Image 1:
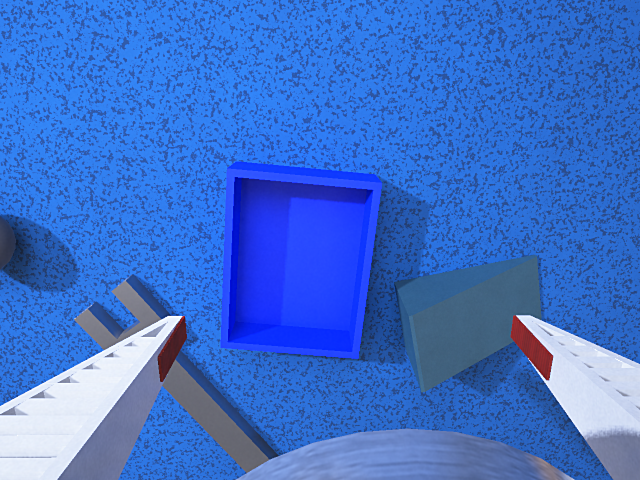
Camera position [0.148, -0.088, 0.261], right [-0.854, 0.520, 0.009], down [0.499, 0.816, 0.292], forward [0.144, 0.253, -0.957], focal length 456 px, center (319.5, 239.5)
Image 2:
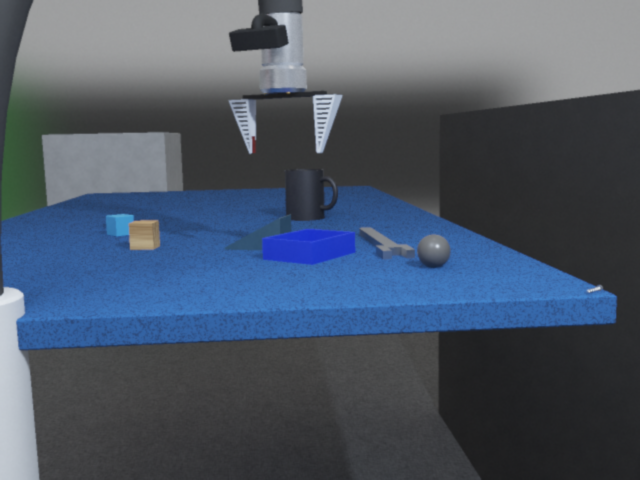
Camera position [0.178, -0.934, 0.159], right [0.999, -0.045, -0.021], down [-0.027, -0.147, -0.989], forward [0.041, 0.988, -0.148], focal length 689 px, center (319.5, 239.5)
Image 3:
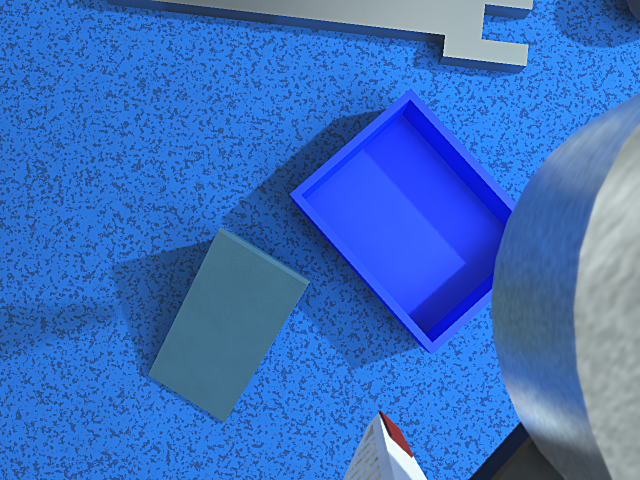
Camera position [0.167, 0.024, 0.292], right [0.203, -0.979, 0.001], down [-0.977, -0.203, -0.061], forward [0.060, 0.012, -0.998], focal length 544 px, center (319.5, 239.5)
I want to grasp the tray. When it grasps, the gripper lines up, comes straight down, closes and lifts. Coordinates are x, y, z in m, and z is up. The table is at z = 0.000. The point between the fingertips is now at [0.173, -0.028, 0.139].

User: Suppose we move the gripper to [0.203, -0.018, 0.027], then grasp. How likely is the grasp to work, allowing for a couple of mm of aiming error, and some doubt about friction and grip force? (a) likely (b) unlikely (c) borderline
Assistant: c

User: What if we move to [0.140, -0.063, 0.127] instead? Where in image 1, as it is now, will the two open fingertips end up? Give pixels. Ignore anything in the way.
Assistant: [217, 164] and [548, 164]

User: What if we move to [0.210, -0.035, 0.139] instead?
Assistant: [73, 367] and [390, 366]

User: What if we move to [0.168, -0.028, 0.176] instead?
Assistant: [159, 396] and [603, 395]

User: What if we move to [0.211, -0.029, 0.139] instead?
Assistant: [84, 382] and [398, 381]
